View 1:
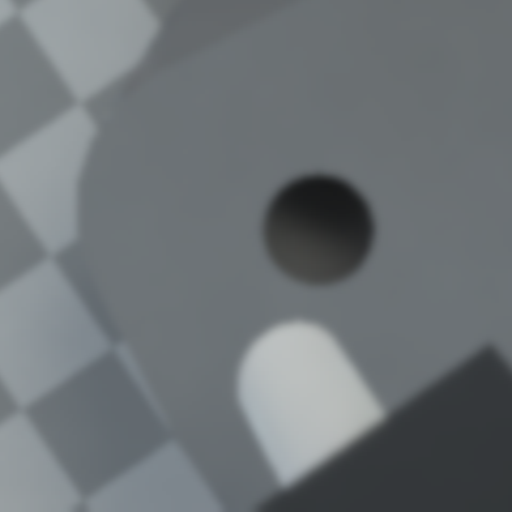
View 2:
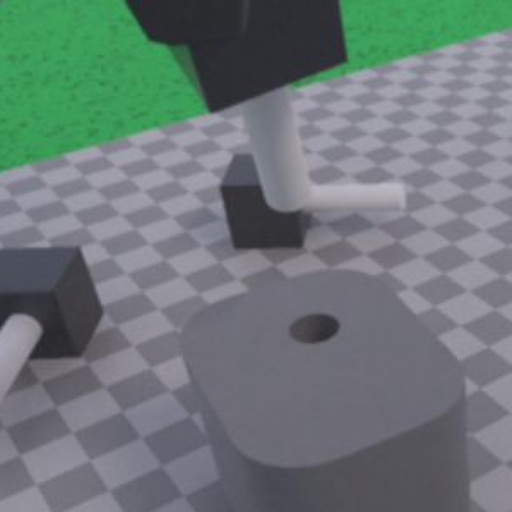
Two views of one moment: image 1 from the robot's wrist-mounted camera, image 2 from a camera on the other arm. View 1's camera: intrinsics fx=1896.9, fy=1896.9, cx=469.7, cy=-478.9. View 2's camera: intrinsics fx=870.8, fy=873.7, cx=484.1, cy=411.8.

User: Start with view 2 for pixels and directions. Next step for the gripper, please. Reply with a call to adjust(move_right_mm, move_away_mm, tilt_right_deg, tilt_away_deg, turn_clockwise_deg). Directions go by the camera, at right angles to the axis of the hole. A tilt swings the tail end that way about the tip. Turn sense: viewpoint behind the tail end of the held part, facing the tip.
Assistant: adjust(0.2, 0.0, 3, 19, 0)
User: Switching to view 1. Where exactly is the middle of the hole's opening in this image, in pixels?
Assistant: [318, 229]
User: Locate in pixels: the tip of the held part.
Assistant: [288, 372]
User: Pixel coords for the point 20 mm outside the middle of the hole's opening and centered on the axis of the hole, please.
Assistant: [294, 342]
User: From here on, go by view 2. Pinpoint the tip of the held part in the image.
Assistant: [289, 197]
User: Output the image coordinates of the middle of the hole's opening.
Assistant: [314, 328]
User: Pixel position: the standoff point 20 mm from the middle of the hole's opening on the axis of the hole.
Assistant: [295, 222]
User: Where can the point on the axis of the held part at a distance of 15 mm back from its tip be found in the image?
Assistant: [269, 120]
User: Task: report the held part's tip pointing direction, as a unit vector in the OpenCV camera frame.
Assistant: [-0.01, 0.49, 0.87]
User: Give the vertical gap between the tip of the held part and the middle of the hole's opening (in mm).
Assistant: 24.1
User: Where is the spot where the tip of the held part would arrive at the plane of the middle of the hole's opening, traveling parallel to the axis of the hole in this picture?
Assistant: [313, 328]
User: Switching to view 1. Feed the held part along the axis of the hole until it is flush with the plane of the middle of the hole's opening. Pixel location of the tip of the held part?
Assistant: [318, 232]
